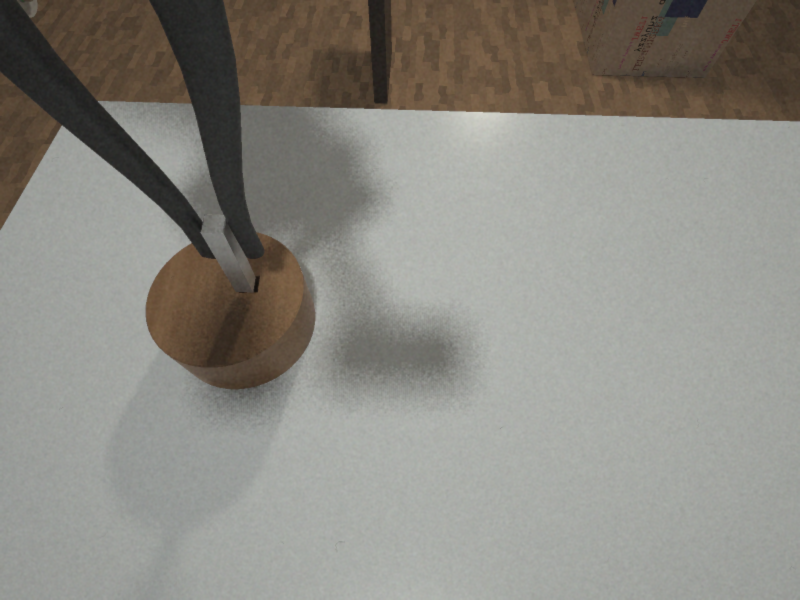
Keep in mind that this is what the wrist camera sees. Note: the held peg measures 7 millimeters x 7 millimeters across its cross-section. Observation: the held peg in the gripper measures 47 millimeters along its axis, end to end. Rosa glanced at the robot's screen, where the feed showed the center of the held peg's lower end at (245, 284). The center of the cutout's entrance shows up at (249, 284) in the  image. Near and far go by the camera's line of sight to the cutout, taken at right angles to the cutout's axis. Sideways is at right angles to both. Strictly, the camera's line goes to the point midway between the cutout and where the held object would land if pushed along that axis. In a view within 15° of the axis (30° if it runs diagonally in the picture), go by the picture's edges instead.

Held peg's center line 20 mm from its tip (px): (234, 262)
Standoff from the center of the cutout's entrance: 4 mm
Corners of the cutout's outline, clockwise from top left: (241, 276), (259, 276), (257, 292), (238, 292)
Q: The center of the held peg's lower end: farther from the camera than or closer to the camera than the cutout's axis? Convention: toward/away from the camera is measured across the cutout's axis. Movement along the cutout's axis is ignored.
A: Closer
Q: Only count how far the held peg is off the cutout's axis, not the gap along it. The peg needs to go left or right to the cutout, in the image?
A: Right
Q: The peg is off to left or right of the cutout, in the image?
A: Left
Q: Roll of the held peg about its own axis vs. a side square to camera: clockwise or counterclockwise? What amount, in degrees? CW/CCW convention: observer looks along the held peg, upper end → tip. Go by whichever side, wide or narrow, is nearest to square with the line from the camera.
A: 32° clockwise
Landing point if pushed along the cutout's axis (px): (248, 289)
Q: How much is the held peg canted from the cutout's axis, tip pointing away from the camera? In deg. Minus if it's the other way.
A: 7
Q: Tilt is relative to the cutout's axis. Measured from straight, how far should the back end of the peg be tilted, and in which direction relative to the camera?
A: 7°, away from the camera
